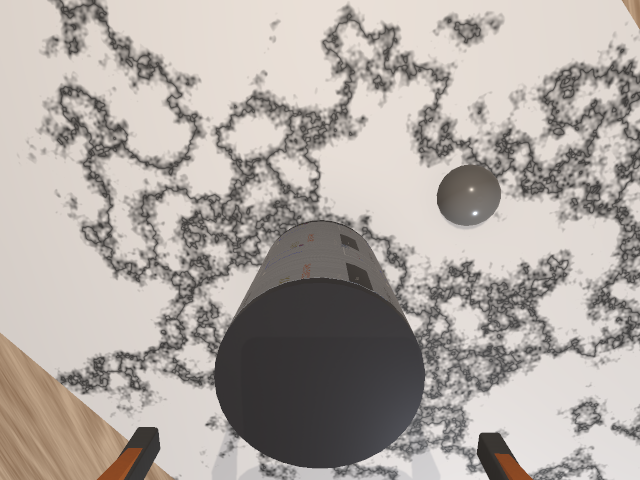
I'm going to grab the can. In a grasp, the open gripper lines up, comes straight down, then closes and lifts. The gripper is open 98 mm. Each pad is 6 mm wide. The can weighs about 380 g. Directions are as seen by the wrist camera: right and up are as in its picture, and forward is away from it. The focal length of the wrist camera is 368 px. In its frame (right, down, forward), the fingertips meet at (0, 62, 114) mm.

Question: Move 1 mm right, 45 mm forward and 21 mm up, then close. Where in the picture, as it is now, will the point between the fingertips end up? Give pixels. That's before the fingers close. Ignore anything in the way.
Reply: (320, 334)

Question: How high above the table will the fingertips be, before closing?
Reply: 79 mm

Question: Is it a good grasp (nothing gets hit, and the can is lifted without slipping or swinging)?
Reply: Yes

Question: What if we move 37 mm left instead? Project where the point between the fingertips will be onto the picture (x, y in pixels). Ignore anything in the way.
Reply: (198, 440)

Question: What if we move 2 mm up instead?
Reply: (318, 435)

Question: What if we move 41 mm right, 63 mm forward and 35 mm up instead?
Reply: (404, 296)
